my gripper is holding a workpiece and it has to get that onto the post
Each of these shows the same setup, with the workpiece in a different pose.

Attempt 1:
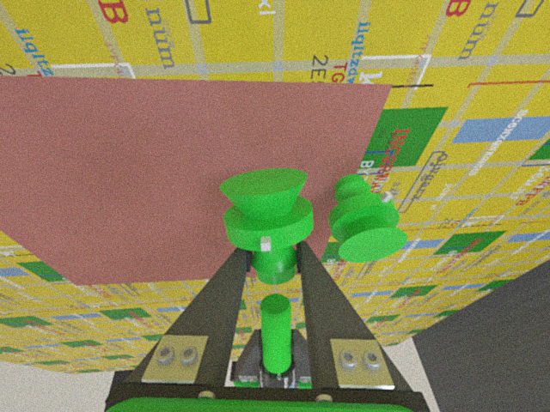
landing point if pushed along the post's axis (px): (277, 304)

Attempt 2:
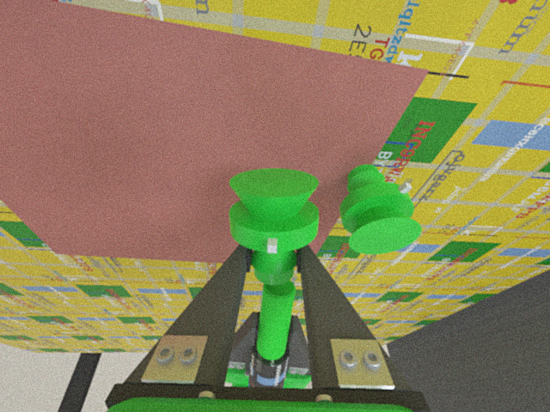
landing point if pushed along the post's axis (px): (272, 284)

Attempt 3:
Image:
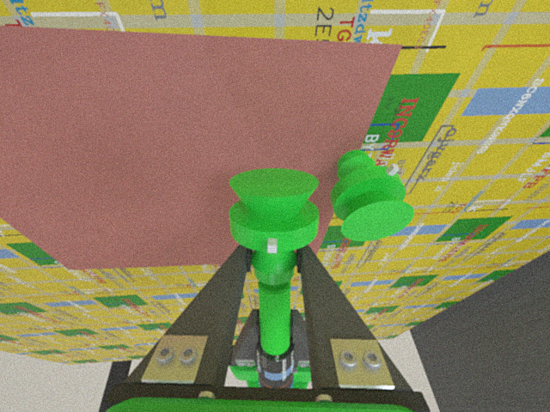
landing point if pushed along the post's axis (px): (274, 281)
